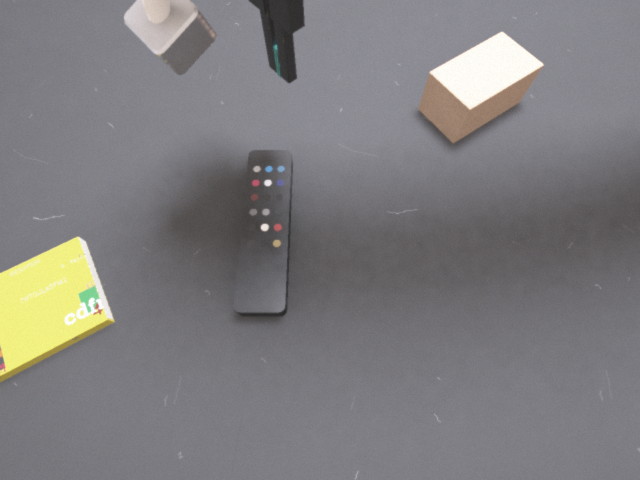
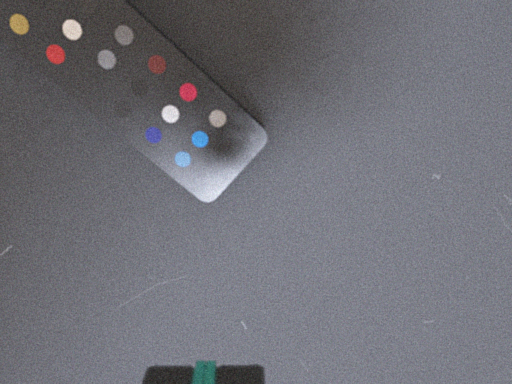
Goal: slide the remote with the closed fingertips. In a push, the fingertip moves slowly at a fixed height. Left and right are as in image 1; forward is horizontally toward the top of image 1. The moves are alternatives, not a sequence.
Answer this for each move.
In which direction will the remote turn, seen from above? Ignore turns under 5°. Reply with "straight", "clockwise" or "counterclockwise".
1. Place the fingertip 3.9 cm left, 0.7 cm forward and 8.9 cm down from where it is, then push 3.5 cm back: straight
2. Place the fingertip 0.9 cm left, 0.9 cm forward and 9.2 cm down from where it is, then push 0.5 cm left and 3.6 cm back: straight
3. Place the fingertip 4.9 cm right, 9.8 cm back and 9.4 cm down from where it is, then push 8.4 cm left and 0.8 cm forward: counterclockwise
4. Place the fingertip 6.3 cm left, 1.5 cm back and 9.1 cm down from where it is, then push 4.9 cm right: clockwise
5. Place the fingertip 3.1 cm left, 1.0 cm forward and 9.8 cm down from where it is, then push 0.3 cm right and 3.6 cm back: straight
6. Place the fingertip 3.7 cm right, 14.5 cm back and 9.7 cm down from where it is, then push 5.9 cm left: clockwise
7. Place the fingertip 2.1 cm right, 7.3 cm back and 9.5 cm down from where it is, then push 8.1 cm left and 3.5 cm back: counterclockwise
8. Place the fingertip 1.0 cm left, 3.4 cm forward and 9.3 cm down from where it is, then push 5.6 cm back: straight
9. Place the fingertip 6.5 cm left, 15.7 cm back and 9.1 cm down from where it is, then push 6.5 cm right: counterclockwise
